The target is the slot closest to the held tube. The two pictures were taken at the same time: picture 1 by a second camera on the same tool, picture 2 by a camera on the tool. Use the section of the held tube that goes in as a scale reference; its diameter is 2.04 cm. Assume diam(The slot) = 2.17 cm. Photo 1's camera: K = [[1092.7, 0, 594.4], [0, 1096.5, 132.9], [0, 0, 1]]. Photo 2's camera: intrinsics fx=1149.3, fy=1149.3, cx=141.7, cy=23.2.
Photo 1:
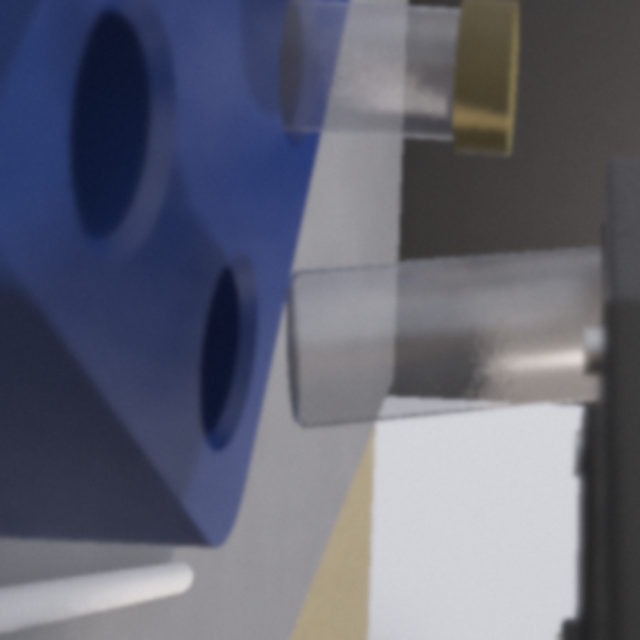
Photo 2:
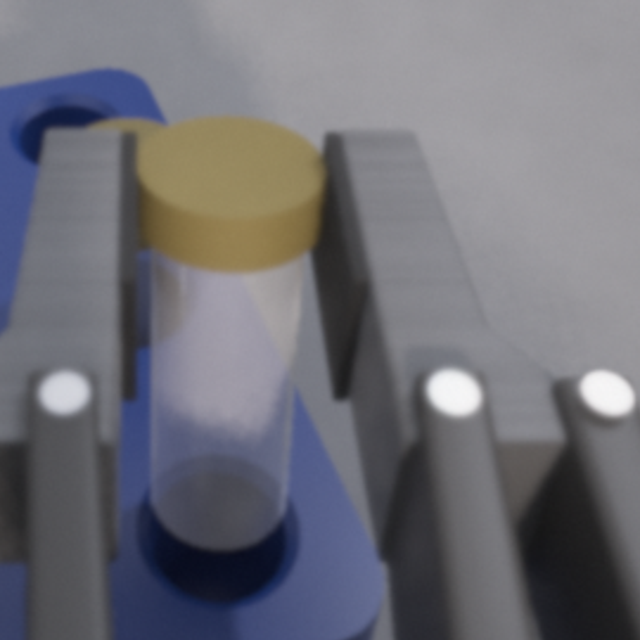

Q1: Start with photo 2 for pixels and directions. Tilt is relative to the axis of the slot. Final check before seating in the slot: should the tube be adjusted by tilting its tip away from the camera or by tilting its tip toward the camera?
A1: It should be adjusted by tilting its tip 11° away from the camera.
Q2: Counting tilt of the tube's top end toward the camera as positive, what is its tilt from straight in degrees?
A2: -11°
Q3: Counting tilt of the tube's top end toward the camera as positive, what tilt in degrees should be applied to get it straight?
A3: 11°
